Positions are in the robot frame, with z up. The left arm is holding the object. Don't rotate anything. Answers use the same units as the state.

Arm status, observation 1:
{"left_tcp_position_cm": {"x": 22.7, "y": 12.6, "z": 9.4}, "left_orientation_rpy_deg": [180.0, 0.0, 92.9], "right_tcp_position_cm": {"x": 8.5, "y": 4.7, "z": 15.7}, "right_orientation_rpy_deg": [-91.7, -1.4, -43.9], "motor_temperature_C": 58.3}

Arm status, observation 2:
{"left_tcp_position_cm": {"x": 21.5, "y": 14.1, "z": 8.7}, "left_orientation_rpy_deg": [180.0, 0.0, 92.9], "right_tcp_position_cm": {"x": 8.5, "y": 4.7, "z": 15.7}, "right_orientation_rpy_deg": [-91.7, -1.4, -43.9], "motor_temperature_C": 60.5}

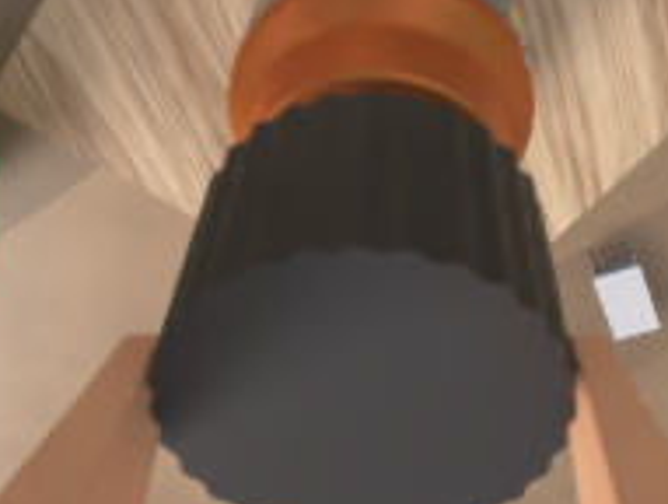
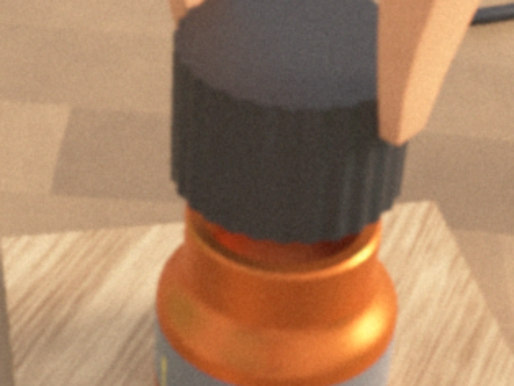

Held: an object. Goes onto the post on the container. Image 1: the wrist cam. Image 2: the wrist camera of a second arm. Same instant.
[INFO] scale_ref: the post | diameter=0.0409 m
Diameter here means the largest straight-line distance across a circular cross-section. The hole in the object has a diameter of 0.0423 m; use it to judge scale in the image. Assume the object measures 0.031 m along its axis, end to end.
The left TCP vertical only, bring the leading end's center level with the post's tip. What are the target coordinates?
{"x": 21.5, "y": 14.1, "z": 7.6}
